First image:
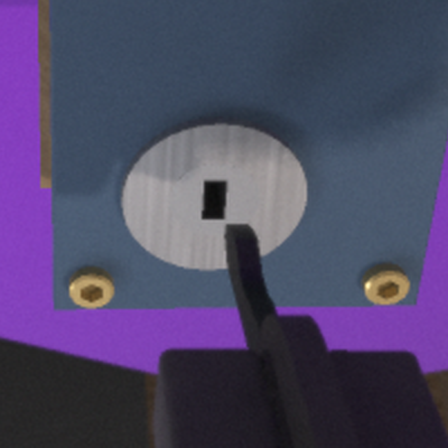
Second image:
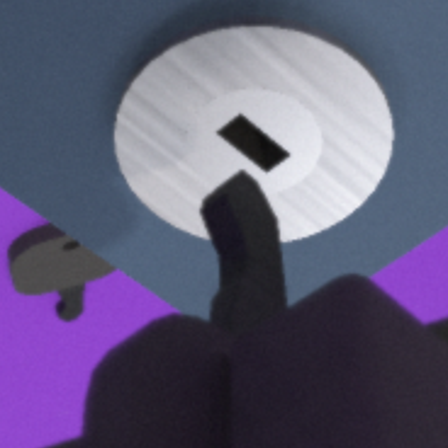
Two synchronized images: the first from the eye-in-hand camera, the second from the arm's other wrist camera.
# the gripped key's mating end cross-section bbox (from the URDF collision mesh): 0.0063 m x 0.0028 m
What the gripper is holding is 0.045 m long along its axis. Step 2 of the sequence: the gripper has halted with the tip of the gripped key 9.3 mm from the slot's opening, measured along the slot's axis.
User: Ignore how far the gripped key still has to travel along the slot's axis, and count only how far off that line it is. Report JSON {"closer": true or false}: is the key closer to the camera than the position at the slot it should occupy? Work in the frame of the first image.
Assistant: {"closer": true}
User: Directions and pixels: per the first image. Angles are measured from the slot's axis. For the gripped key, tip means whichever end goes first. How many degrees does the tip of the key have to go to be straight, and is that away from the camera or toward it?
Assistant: 2°, away from the camera
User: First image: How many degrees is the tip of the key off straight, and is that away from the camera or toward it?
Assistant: 2°, toward the camera
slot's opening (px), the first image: [214, 199]
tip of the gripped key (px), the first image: [236, 229]
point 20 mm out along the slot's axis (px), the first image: [240, 314]
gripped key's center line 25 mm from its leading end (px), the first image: [283, 403]
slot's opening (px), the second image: [253, 143]
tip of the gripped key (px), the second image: [237, 184]
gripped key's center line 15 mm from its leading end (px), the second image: [246, 320]
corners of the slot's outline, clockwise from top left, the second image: [215, 132], [240, 112], [292, 154], [266, 173]
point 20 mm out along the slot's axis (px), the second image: [257, 306]
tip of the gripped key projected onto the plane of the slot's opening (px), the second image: [237, 116]
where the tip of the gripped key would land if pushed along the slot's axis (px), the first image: [224, 180]
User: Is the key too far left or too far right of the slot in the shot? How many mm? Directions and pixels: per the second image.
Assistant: Left, 1.4 mm
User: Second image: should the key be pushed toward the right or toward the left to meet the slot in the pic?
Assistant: toward the right
